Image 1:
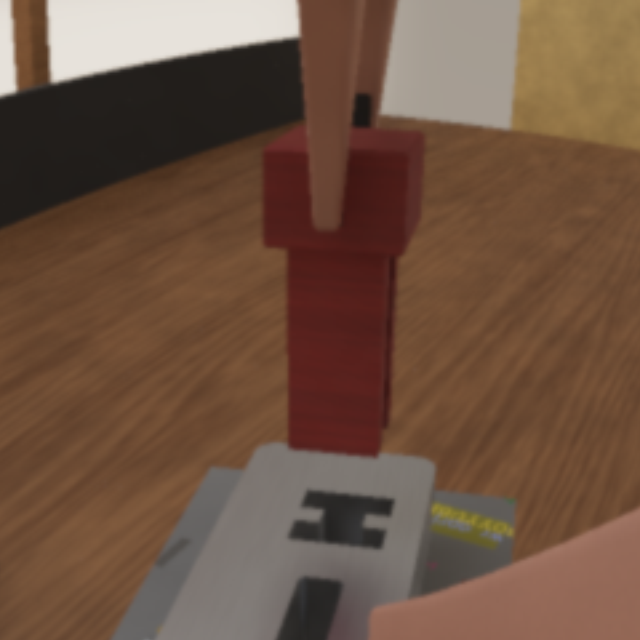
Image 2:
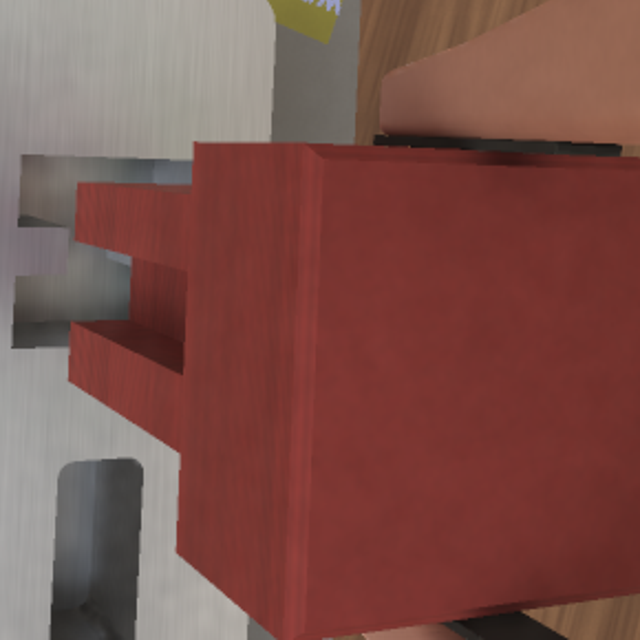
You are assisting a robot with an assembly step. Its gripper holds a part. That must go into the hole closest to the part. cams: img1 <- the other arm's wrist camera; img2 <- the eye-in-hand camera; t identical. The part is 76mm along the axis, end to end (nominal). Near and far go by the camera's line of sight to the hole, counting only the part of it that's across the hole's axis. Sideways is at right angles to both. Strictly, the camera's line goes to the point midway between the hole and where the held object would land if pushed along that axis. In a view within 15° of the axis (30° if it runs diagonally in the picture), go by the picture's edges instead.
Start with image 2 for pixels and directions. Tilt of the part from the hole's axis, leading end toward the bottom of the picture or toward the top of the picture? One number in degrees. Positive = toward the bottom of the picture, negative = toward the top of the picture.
+1
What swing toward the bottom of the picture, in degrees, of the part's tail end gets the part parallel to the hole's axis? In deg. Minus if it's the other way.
+1
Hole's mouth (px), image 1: (342, 518)
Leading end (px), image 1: (341, 433)
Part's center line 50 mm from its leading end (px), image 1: (345, 244)
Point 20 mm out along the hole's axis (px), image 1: (343, 453)
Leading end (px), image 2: (168, 280)
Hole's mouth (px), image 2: (112, 251)
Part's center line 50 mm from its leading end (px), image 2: (350, 334)
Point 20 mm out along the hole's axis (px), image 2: (157, 266)
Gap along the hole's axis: 26 mm
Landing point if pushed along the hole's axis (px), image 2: (108, 258)
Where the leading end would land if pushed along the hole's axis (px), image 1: (340, 519)
